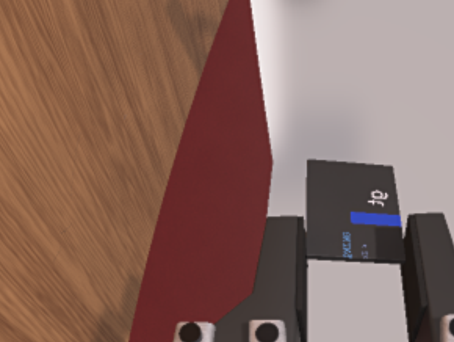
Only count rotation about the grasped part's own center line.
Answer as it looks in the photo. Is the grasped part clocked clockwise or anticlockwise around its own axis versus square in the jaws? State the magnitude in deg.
8° clockwise
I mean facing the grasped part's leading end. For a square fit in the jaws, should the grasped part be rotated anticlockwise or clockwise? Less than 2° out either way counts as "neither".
Clockwise
